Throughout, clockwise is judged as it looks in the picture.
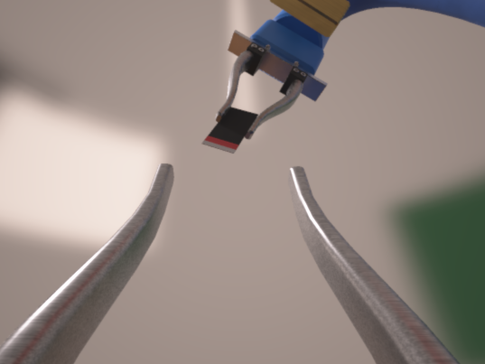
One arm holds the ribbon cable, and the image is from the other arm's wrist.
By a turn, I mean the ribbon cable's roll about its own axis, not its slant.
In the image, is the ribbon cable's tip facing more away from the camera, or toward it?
Toward
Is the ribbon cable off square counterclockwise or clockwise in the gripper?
Counterclockwise
